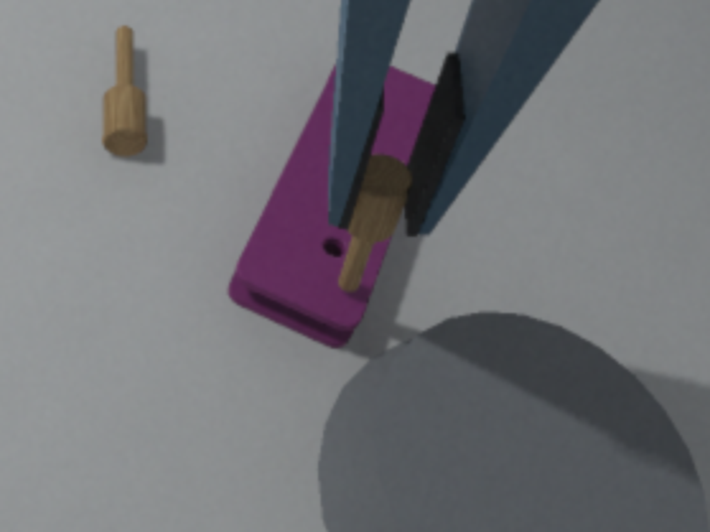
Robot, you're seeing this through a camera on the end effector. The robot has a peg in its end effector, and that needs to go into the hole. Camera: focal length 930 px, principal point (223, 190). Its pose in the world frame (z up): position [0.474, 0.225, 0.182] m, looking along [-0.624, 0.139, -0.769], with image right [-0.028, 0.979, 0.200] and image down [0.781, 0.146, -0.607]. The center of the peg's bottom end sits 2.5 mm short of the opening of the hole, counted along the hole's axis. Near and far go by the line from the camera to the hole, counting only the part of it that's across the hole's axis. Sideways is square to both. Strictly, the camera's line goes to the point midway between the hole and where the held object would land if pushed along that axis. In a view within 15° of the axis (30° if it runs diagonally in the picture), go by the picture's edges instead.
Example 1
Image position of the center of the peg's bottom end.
(348, 282)

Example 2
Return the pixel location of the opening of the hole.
(335, 246)

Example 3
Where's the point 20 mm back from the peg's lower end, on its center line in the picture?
(364, 234)

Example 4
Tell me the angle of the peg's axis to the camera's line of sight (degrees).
32.3

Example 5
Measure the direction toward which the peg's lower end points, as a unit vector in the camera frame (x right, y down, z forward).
[-0.06, 0.59, 0.81]

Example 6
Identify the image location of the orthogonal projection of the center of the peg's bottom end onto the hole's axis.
(338, 240)

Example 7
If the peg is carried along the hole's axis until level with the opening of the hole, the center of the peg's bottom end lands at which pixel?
(345, 288)

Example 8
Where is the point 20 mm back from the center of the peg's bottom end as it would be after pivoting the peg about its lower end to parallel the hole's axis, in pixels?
(377, 232)

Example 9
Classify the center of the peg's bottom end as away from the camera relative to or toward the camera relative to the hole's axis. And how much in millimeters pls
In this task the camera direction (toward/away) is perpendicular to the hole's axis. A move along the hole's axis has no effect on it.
9.4 mm toward

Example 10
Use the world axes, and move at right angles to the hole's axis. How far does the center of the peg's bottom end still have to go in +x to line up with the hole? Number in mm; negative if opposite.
-11.4

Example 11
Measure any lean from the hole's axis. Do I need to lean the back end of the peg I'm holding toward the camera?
No.

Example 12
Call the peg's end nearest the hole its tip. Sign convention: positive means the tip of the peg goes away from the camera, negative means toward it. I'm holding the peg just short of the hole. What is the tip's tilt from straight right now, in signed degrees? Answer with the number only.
5.8

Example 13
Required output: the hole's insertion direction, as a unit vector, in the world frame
[0.00, 0.00, -1.00]

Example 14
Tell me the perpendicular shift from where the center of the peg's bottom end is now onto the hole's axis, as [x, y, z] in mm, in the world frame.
[-11.4, -1.9, 0.0]

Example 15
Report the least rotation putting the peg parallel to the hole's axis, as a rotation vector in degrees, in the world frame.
[-8, -2, 0]

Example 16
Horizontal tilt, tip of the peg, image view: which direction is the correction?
Left

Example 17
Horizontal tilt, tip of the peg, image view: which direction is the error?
Right

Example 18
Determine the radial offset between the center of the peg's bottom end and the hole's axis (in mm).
11.6
